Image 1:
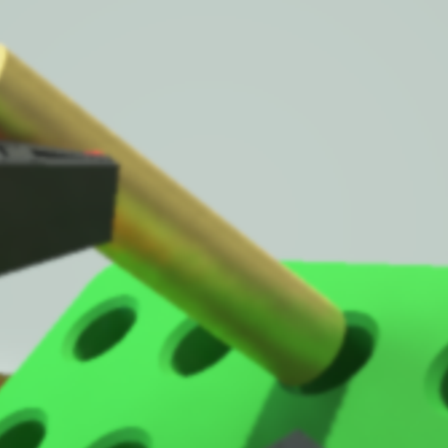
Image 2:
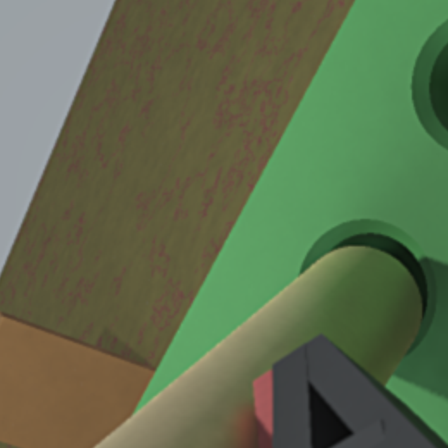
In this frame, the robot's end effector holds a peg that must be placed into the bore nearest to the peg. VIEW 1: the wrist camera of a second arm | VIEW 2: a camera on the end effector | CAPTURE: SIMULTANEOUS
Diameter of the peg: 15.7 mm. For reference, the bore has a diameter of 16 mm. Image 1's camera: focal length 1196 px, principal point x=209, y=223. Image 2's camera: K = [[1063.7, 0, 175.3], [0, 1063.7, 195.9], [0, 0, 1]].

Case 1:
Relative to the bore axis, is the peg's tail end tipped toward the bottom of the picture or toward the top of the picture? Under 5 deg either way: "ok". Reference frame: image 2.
down

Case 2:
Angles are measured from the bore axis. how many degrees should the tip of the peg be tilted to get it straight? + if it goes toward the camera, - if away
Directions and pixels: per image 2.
+8°

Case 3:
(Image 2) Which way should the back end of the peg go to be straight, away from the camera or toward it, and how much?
Away from the camera, 8 degrees.

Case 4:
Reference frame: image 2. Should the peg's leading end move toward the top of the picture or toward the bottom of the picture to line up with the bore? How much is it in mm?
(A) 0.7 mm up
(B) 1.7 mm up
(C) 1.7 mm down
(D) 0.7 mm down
B

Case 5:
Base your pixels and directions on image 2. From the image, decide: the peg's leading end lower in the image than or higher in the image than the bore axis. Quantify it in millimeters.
1.7 mm lower

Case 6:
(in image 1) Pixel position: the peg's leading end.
x=308, y=343

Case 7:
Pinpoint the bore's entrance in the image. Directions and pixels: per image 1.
x=327, y=352

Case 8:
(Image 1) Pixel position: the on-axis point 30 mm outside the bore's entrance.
x=240, y=222

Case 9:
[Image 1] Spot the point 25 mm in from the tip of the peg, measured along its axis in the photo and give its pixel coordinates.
x=205, y=267

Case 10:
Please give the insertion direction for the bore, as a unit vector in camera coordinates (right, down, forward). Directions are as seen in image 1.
[0.50, 0.73, 0.46]

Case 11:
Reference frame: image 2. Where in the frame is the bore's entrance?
x=364, y=293

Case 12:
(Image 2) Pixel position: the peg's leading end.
x=360, y=306

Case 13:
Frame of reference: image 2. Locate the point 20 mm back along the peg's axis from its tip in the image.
x=320, y=352

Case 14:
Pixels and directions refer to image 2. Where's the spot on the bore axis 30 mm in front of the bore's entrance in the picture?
x=258, y=297

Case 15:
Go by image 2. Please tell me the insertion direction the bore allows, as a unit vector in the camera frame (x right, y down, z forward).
[0.53, 0.06, 0.84]

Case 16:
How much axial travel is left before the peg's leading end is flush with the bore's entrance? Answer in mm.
3.7 mm

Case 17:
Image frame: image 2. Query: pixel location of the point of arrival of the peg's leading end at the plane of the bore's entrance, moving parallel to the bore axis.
x=371, y=305

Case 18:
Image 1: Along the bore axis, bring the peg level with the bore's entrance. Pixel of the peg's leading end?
x=318, y=358
